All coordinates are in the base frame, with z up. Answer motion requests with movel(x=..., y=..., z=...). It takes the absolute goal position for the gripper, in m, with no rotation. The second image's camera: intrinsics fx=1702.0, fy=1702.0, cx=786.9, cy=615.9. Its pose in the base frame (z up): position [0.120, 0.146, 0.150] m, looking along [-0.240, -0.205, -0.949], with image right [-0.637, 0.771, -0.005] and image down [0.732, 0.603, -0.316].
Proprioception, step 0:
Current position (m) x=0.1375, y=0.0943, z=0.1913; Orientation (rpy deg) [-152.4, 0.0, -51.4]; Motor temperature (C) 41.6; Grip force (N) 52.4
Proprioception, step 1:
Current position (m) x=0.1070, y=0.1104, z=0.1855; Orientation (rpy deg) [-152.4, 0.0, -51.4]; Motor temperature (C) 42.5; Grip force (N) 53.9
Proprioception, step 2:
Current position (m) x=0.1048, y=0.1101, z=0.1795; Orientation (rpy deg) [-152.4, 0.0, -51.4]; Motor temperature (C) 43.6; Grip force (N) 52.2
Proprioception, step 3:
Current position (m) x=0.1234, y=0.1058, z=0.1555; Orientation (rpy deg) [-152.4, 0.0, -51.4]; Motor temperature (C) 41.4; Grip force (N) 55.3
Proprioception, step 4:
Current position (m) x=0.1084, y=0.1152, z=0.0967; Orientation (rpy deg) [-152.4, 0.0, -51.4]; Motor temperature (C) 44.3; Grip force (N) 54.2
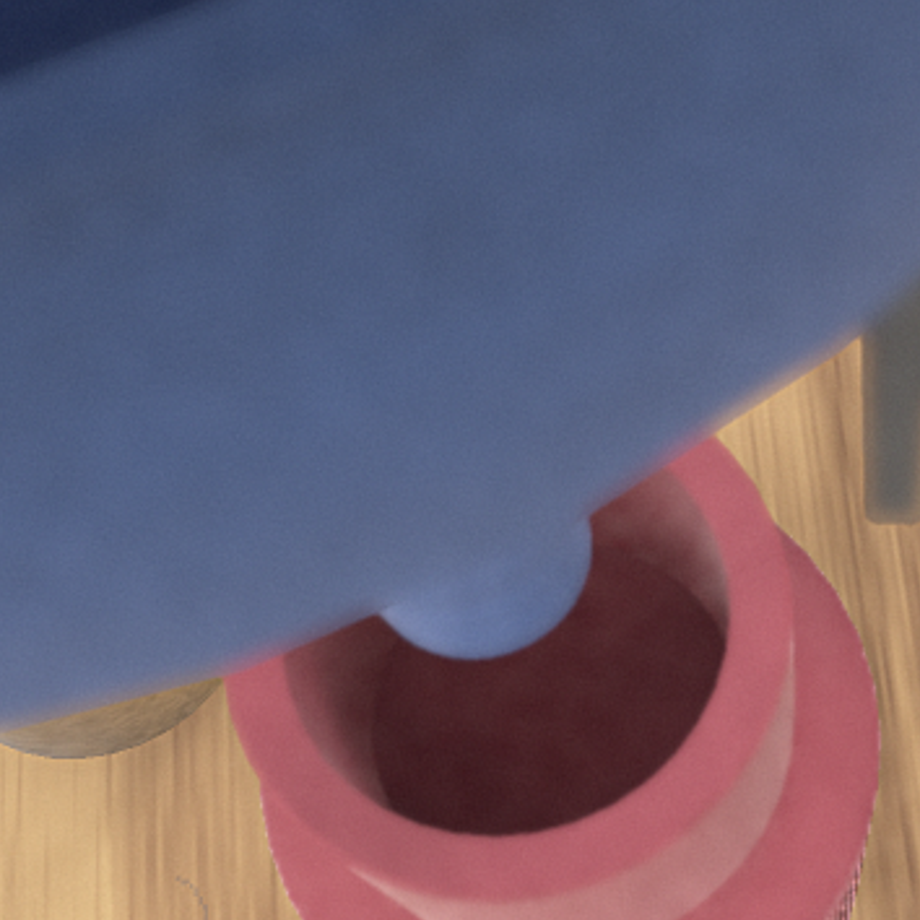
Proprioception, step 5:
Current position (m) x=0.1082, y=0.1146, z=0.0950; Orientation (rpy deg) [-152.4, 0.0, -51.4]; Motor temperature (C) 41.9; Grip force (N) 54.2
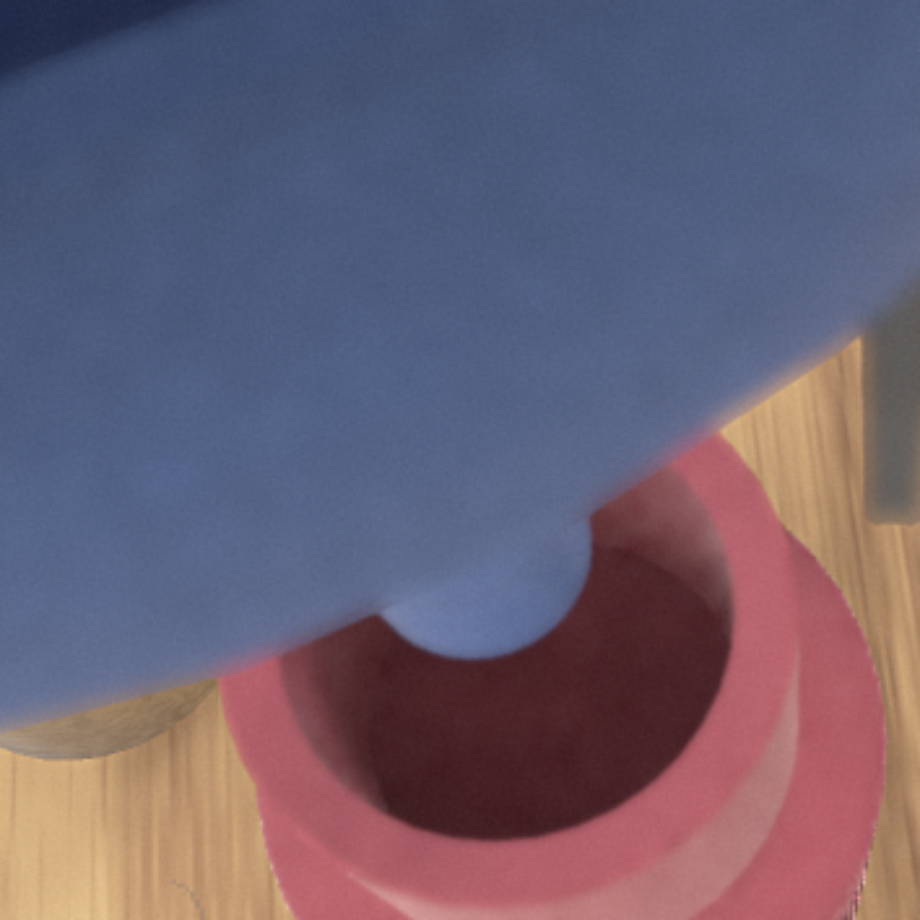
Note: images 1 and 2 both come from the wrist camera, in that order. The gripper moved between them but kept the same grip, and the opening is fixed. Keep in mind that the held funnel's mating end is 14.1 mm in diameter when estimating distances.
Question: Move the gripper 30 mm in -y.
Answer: movel(x=0.1082, y=0.0846, z=0.0950)
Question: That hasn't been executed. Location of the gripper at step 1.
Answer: x=0.1070, y=0.1104, z=0.1855
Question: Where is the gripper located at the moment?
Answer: x=0.1082, y=0.1146, z=0.0950
